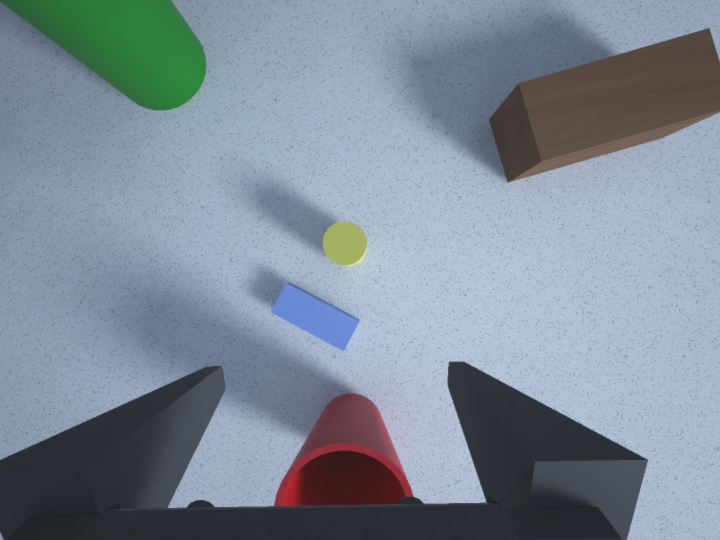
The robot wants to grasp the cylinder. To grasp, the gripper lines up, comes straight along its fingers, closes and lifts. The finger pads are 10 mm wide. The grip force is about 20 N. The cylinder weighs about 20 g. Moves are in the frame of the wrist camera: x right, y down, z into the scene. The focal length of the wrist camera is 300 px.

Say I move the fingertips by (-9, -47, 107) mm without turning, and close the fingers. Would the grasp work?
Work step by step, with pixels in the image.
Open fingertips: (279, 257) and (390, 254)
Their height above the table: 16 mm
Way in: clear.
The fingers overlap it by 20 mm from their tips.
Width at the pads: 27 mm
Once gripped, the pads press on it about 15° from head-on.
Weight: about 20 g
Center of mass: (346, 245)
The pads can hold that.
Answer: Yes.
